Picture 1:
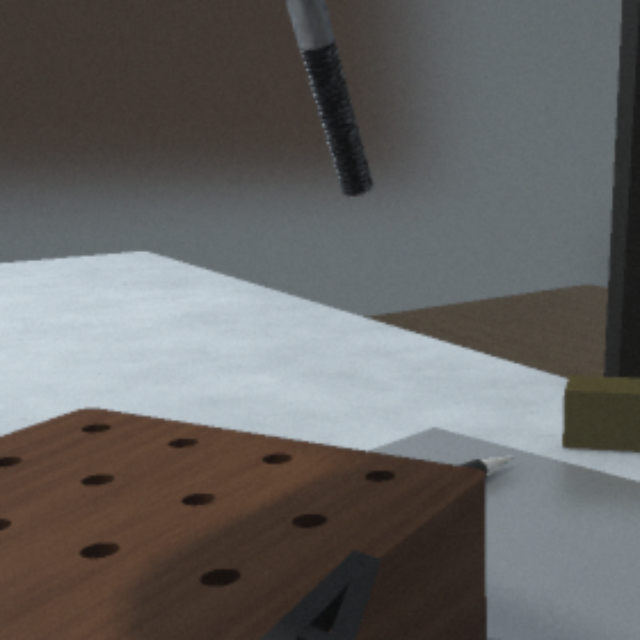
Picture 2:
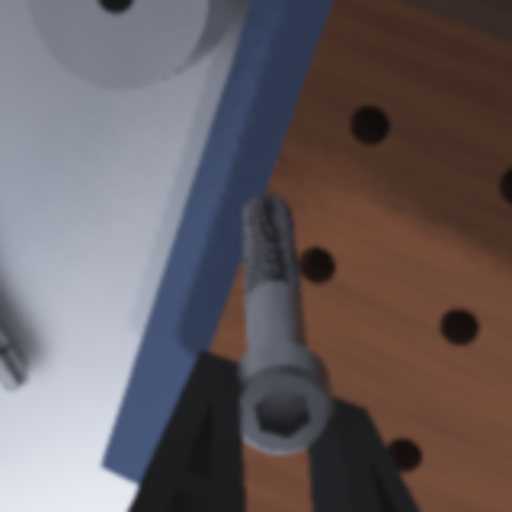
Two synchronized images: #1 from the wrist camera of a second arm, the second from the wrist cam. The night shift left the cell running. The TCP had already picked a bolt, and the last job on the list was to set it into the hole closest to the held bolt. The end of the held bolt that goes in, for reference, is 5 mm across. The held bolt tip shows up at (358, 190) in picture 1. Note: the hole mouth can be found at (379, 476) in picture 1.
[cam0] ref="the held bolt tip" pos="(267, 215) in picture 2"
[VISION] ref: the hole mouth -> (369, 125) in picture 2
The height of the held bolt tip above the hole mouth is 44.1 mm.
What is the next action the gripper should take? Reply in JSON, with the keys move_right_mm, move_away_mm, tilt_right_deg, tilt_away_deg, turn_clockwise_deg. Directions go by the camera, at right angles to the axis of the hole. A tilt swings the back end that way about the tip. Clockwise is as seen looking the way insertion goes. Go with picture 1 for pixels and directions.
{"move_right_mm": 0.6, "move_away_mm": -0.4, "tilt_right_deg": 12, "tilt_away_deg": 16, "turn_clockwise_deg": 0}
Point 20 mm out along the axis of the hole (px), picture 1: (372, 356)
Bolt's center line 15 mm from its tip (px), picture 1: (327, 80)
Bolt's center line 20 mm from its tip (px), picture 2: (274, 308)
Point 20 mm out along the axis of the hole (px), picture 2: (331, 158)
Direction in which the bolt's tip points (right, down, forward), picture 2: [0.01, -0.45, 0.89]
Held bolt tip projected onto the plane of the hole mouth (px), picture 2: (367, 130)
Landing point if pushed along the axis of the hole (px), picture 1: (376, 475)

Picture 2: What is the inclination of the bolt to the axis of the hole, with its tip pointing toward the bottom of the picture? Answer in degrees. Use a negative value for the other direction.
-8
